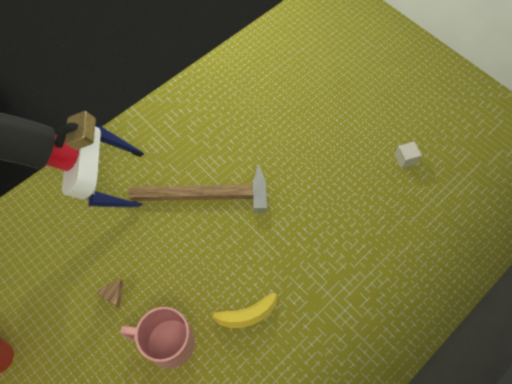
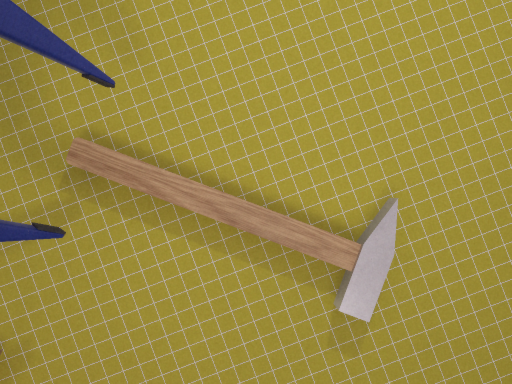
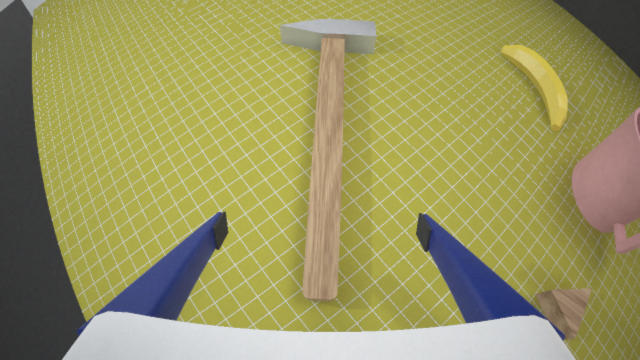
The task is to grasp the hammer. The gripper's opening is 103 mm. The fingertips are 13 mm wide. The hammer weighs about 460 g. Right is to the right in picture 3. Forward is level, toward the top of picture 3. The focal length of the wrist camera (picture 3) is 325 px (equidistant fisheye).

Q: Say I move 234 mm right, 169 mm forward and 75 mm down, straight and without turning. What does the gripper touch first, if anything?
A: The mug
